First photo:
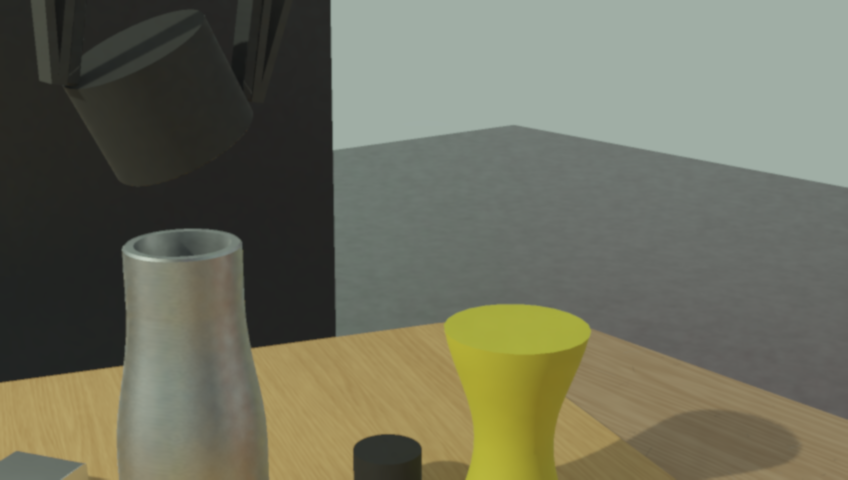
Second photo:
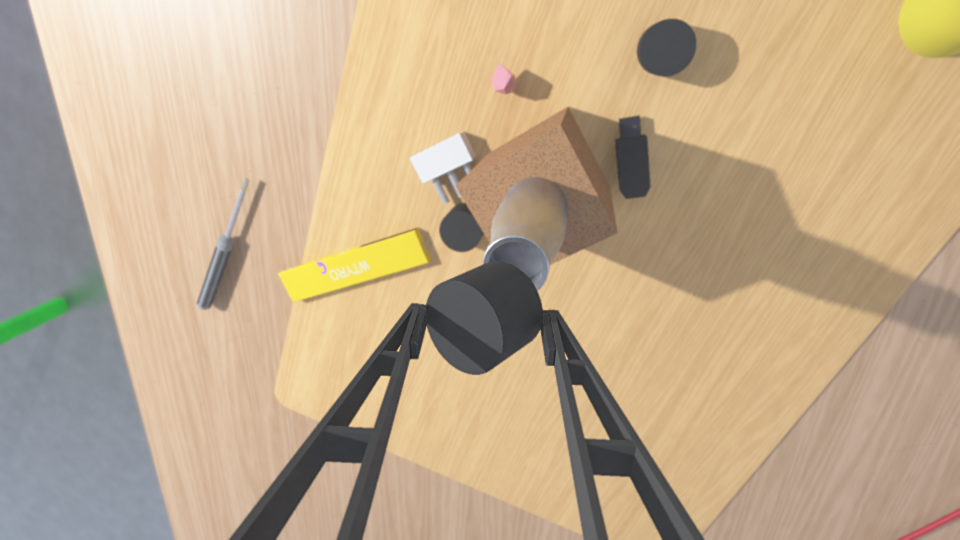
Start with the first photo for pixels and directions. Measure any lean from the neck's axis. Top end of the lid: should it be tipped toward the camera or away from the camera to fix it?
away
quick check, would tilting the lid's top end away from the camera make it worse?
no
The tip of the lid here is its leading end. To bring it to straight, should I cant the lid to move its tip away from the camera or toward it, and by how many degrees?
Tip toward the camera, 12°
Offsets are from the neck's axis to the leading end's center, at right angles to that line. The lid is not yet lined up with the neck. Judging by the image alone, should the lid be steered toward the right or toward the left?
Toward the left
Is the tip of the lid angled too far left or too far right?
Too far right
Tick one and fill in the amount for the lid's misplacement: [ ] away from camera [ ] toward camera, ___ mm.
Toward camera, 3.7 mm
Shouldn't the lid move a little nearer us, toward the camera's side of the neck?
No
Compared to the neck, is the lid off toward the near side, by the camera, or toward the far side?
Toward the near side, 3.7 mm.
